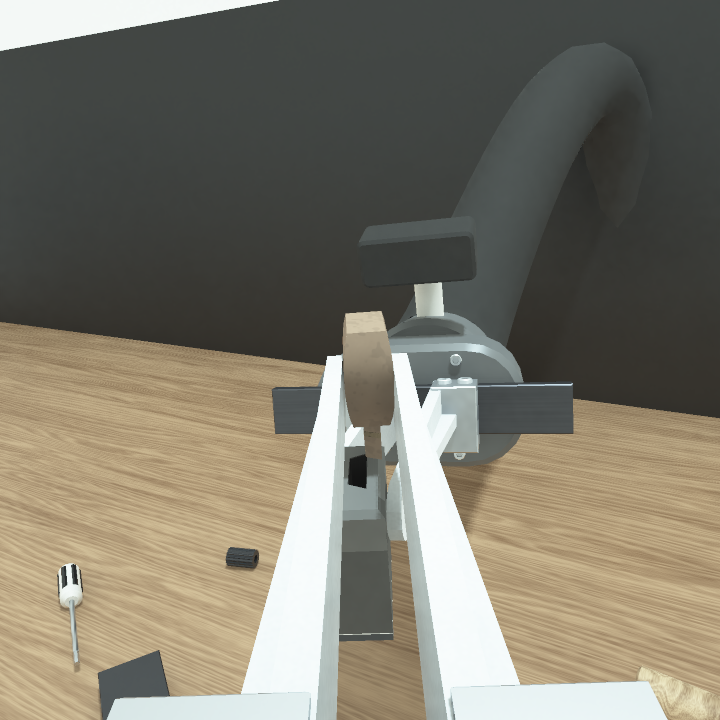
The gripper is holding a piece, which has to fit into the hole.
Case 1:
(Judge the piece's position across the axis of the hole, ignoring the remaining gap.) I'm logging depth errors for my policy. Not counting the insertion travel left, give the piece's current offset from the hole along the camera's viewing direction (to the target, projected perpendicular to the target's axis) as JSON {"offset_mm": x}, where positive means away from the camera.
{"offset_mm": 6}
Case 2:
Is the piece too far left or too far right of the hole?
right
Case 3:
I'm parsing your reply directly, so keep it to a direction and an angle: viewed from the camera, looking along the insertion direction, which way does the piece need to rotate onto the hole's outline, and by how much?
clockwise 4°
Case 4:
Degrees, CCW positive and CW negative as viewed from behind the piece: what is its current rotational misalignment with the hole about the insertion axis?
4°
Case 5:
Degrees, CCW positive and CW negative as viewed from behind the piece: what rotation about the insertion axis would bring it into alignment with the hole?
-4°
